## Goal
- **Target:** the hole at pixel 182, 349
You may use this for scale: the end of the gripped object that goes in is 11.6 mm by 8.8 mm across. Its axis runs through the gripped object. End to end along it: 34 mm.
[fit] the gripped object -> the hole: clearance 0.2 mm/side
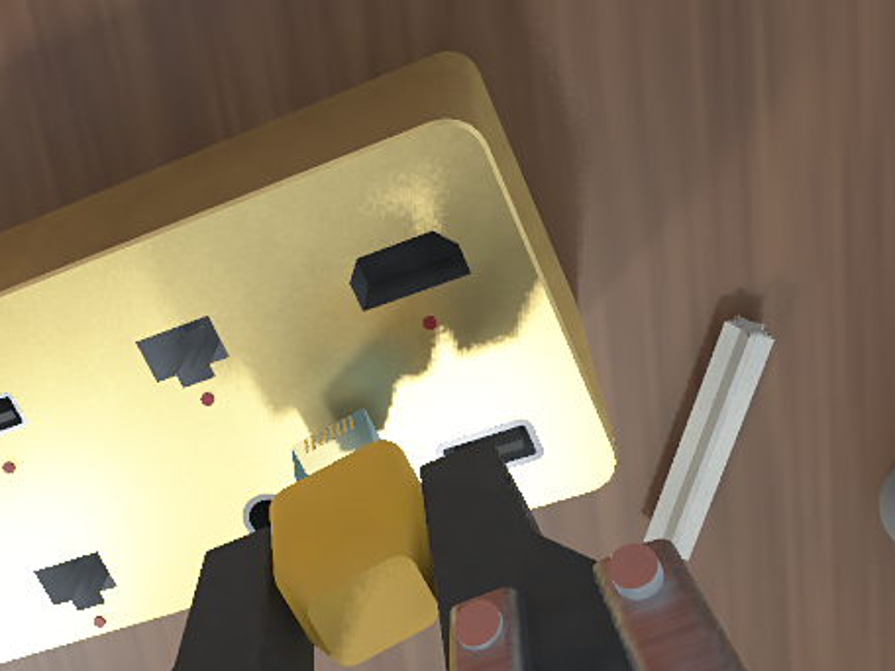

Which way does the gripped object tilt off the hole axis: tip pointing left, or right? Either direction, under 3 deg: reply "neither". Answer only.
left

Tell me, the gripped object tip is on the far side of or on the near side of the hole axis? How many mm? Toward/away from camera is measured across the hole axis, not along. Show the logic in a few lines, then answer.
Tip at (337, 444), hole at (182, 349)
Gap along the axis ≈ 2.9 mm
Pushed straight in, it lands at (340, 432)
Its miss has a component of 23.4 px to the far side
Scale that way ≈ 5.99 px/mm
Offset = 23.4 / 5.99 = 3.9 mm
Answer: 3.9 mm to the far side

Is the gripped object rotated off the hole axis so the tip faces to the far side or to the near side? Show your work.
Tip at (337, 444)
30 mm back along its center line: (369, 587)
If it were straight, that would be at (305, 608)
The difference has a component of 35.3 px to the near side
At about 7.37 px/mm, that's 35.3 / 7.37 = 4.8 mm
Its tail end leans asin(4.8 / 30) = 9° that way, so its tip points to the far side
Answer: far side
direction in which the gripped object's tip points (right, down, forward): [-0.12, -0.18, 0.98]
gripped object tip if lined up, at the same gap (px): (176, 359)
